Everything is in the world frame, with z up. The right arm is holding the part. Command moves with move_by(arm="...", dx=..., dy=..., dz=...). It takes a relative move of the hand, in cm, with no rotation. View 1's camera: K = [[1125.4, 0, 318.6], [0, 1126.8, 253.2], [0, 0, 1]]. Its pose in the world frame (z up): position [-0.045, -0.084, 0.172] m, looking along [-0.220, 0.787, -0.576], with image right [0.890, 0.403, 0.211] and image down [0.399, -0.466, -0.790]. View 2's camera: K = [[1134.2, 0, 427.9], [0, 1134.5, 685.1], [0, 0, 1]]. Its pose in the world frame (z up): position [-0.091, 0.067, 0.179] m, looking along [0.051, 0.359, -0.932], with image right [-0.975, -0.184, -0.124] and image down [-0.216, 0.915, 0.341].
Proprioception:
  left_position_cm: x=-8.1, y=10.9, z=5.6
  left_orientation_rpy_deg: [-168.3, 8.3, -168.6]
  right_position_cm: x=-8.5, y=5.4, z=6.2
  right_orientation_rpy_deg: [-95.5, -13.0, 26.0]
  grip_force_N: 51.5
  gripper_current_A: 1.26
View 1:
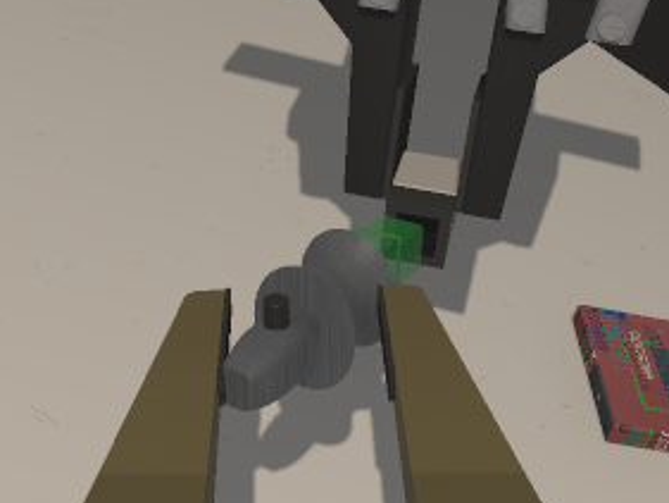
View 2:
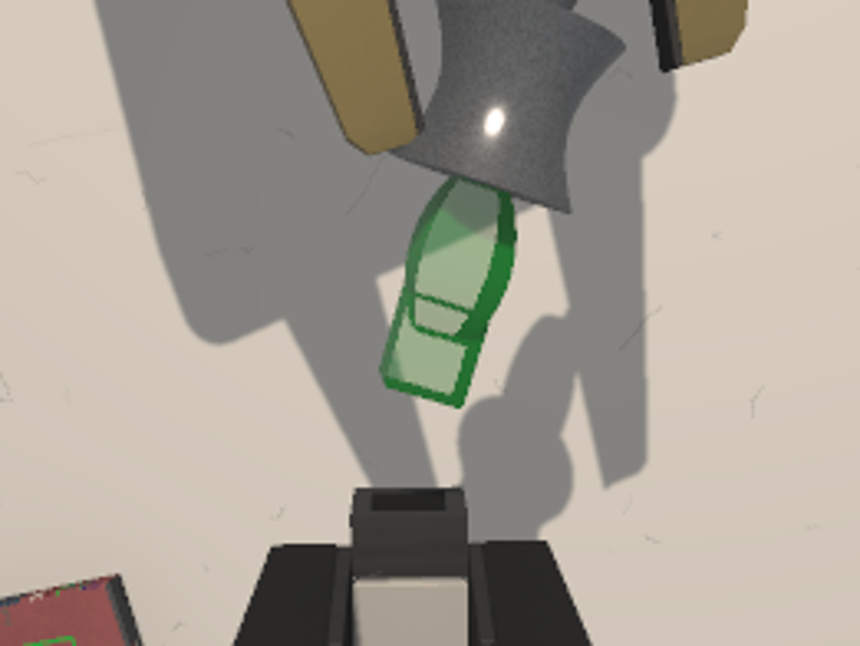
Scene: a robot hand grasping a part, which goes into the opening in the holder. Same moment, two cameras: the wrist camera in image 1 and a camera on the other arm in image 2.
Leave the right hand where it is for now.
move_by(arm="right", dx=0.0, dy=0.0, dz=0.0)
